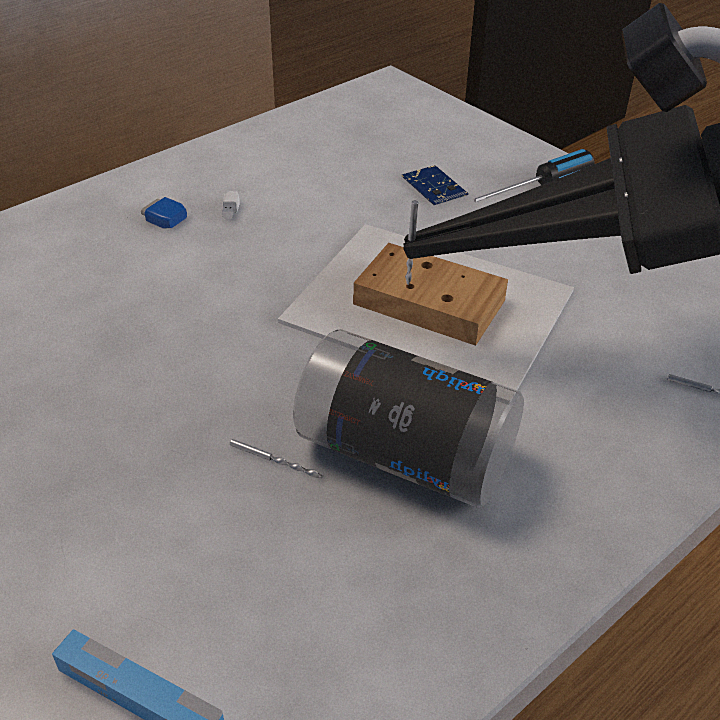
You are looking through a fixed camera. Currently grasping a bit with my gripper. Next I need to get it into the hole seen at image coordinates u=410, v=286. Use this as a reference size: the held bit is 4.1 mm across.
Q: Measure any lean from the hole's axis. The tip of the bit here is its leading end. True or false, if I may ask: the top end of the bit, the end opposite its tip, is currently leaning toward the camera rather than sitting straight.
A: True
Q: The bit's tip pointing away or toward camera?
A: away
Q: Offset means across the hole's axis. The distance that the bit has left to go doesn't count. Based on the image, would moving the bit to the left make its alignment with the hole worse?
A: Yes
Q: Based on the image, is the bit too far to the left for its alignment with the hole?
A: Yes
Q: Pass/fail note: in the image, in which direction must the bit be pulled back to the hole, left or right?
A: Right
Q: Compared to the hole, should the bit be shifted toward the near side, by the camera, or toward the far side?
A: Toward the far side, 34.0 mm.
